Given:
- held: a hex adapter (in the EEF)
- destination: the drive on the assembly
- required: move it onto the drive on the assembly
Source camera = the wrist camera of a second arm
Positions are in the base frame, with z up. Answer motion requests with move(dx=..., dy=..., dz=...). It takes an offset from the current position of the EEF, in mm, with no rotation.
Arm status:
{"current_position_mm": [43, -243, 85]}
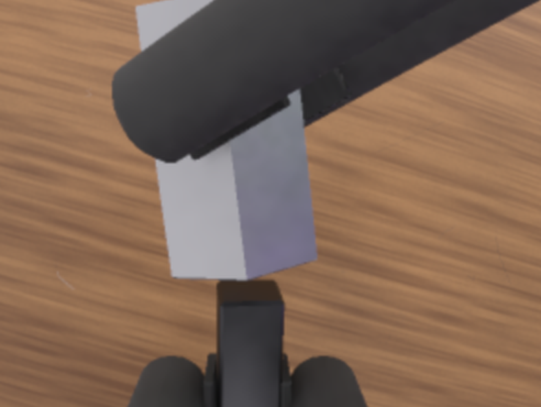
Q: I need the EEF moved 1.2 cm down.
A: move(dx=0, dy=0, dz=-12)
